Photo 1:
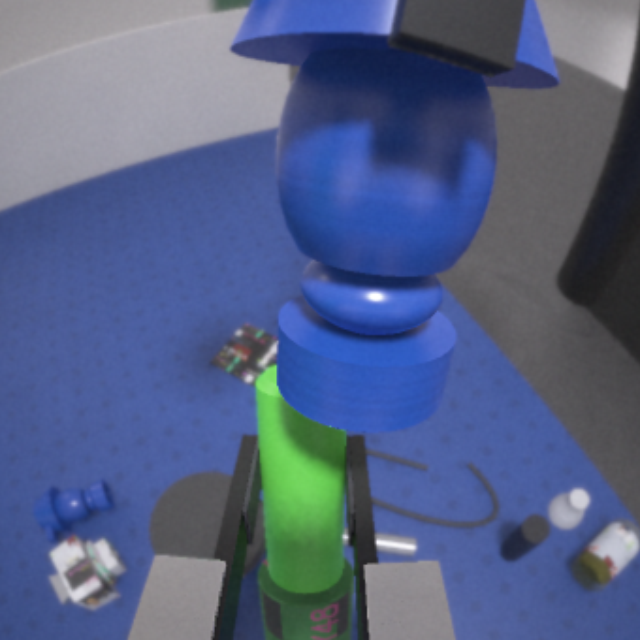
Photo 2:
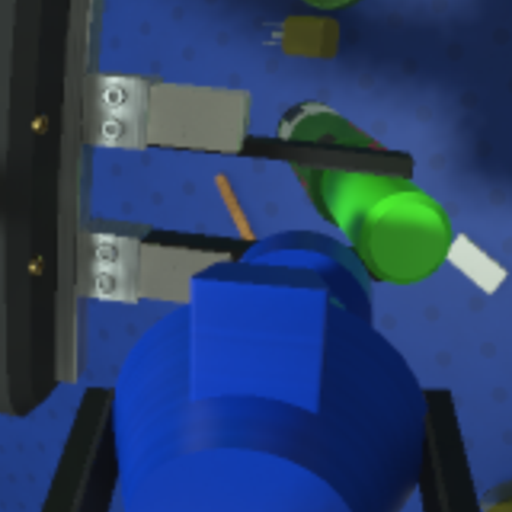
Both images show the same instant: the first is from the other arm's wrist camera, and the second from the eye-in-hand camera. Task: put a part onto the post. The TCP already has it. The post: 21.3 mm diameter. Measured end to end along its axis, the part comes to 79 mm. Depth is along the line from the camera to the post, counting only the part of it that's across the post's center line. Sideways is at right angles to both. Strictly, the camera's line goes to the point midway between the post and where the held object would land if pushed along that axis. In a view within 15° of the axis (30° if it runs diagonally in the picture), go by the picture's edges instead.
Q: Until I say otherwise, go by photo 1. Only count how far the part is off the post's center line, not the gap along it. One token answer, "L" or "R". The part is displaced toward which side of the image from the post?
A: R
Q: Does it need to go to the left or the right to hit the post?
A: left
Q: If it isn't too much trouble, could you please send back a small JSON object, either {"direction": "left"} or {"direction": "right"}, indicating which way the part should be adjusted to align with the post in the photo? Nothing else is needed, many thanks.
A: {"direction": "left"}
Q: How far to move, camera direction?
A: 23.4 mm away from the camera.
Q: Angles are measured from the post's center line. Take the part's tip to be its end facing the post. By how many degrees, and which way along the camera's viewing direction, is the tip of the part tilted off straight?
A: 11.7° away from the camera
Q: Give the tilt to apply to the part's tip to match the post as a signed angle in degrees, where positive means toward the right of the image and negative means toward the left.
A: +4.2°
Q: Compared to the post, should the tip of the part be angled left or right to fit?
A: Right.
